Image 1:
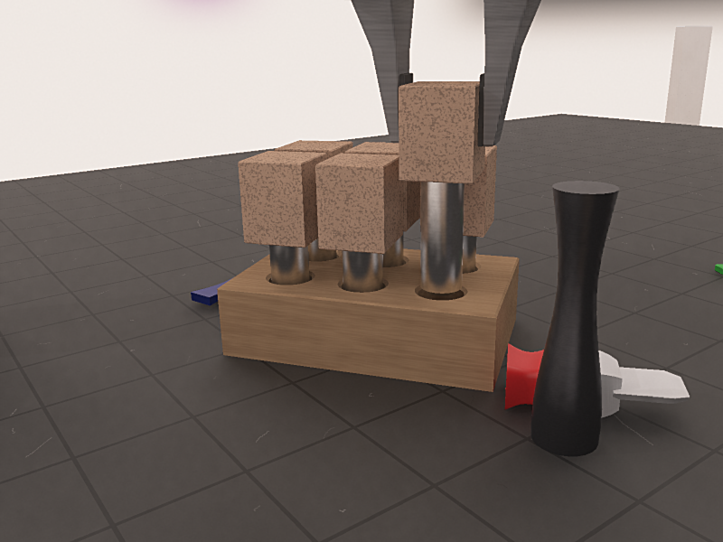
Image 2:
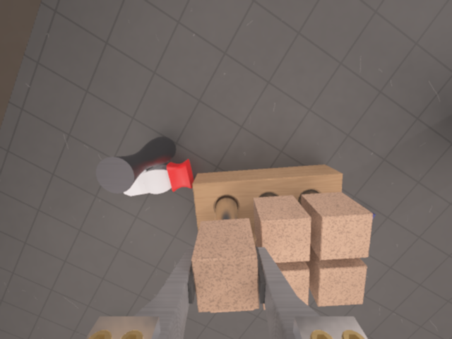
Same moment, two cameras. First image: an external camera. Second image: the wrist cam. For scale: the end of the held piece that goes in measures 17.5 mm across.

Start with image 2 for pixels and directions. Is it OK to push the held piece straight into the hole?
Yes. It's lined up and straight, so guide it straight in.
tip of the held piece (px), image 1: (441, 290)
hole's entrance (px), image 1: (441, 290)
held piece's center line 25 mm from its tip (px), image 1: (442, 233)
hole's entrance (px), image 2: (226, 206)
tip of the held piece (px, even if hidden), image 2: (226, 206)
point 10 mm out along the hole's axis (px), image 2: (226, 212)
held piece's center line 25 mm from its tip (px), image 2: (226, 221)
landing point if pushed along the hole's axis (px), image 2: (226, 206)
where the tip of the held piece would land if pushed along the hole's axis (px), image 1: (441, 290)
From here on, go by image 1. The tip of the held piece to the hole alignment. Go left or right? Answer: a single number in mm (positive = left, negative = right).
0.0
